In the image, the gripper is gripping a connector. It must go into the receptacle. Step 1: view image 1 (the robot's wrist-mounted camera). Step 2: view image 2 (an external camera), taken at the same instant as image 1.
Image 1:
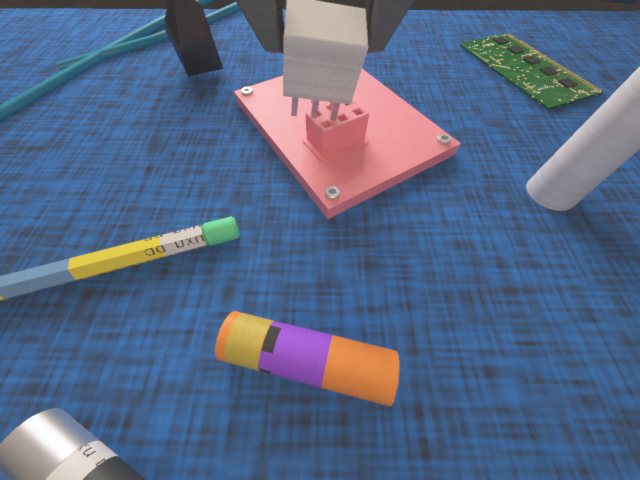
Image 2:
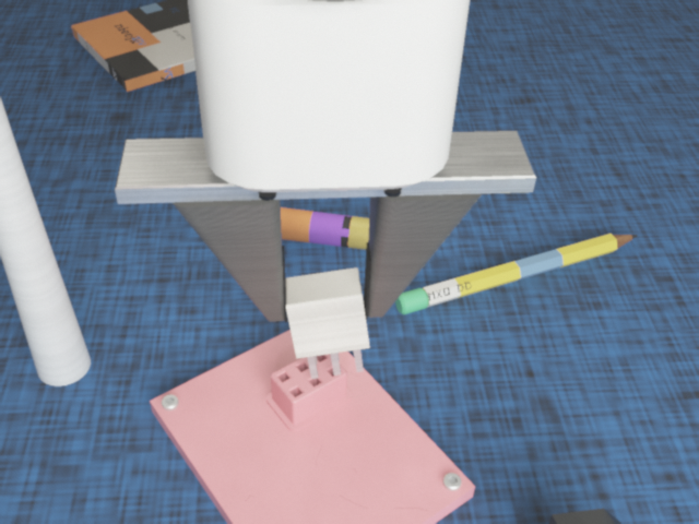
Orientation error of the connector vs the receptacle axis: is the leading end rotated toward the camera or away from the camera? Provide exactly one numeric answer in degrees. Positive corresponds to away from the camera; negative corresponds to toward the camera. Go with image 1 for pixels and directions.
12.0
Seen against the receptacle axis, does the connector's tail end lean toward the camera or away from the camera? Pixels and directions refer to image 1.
toward
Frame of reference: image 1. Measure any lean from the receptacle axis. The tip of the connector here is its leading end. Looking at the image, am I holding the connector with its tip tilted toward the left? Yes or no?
Yes
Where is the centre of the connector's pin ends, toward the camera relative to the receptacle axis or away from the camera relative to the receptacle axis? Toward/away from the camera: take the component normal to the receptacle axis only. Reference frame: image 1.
toward
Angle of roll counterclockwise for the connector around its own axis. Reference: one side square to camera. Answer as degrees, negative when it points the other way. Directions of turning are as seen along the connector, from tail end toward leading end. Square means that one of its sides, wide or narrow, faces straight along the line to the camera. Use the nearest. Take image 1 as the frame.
5.5
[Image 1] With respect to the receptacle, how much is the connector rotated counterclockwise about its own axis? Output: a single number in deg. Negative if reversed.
-31.7
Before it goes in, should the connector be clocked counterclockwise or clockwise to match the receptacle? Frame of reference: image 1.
counterclockwise
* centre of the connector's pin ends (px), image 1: [313, 108]
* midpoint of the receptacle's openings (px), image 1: [337, 112]
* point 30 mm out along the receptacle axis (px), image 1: [342, 30]
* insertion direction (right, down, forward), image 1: [0.00, 0.52, 0.85]
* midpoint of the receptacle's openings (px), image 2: [308, 373]
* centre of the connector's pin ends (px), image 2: [336, 365]
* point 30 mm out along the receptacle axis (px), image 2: [308, 315]
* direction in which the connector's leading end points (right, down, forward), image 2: [0.13, 0.84, 0.52]
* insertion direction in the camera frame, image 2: [-0.03, 0.73, 0.68]
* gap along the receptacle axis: 2.5 mm
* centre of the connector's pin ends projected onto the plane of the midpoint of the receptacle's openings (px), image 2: [336, 370]
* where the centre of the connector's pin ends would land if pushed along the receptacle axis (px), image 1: [314, 113]
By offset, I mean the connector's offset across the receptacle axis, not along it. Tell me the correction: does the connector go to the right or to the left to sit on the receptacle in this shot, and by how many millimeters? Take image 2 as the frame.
To the left, 9.9 millimeters
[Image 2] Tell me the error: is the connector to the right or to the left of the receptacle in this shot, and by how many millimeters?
To the right, 9.9 millimeters
